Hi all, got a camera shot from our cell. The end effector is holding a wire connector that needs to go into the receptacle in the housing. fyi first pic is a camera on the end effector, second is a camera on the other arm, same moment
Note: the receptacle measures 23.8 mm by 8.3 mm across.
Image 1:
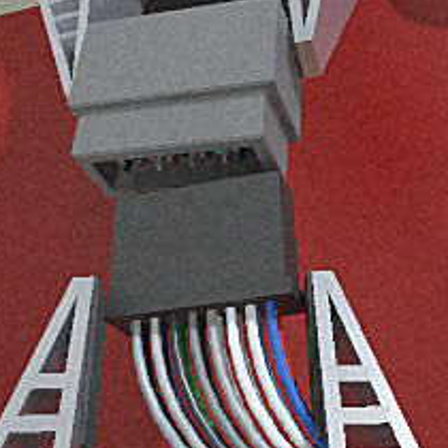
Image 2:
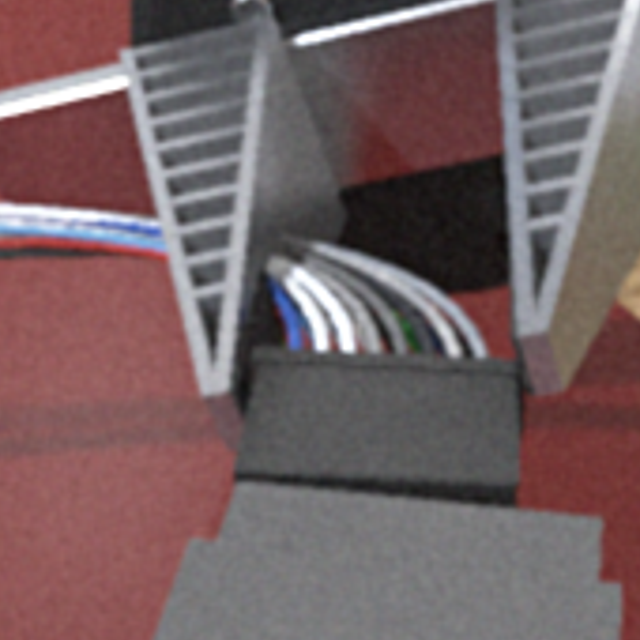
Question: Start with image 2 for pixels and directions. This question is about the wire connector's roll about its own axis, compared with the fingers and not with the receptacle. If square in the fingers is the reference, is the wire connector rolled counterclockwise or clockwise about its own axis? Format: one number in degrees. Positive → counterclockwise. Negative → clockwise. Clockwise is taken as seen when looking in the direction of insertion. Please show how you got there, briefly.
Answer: Across its leading end, its midline runs from (234, 504) to (516, 519)
Square in the fingers, that would run from (242, 534) to (512, 487)
So it's rolled about 17° counterclockwise
Final answer: +17

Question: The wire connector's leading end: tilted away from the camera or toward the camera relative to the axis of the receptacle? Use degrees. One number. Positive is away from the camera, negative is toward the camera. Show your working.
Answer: Leading end at (375, 511)
10 mm back along its center line: (384, 434)
If it were straight, that would be at (393, 429)
The difference has a component of 6.9 px away from the camera
At about 8.35 px/mm, that's 6.9 / 8.35 = 0.8 mm
Its back end leans asin(0.8 / 10) = 5° that way, so its leading end points toward the camera
Final answer: -5

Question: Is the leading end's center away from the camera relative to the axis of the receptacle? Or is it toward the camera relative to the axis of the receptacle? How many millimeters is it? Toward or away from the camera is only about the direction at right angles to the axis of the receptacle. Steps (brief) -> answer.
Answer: Image 2: leading end at (375, 511), receptacle at (417, 551)
Image 1: leading end at (204, 195), receptacle at (178, 170)
Let g be the gap along the axis, d the offset away from image 2's camera, and s the offset to the right in image 2
s ≈ -4.0 mm
In image 2 it looks 2.5 mm out along the axis: 0.74 g - 0.67 d - 0.02 s = 2.5
In image 1 it looks 2.9 mm out along the axis: 0.86 g + 0.42 d + 0.27 s = 2.9
Solving: g = 4.2 mm, d = 1.0 mm
Final answer: away, 1.0 mm

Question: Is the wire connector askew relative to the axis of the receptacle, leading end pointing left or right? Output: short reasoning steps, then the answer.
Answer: Leading end at (375, 511)
10 mm back along its center line: (384, 434)
If it were straight, that would be at (393, 429)
The difference has a component of 8.0 px left
At about 11.45 px/mm, that's 8.0 / 11.45 = 0.7 mm
Its back end leans asin(0.7 / 10) = 4° that way, so its leading end points right
Final answer: right

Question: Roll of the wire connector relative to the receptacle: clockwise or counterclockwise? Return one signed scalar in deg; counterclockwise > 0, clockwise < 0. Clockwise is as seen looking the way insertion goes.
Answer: +1
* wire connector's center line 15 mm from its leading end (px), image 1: (204, 302)
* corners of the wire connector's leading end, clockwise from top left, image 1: (115, 196), (278, 168), (292, 193), (137, 218)
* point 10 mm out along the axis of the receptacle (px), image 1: (170, 234)
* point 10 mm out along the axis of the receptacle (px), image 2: (434, 463)
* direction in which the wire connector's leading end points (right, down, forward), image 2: [-0.05, 0.55, -0.84]
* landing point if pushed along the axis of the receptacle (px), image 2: (366, 549)
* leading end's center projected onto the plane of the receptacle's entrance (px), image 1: (207, 168)

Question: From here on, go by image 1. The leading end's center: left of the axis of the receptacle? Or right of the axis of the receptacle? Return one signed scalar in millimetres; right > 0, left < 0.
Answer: +3.9

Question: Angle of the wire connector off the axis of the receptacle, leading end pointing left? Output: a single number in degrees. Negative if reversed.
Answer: +6
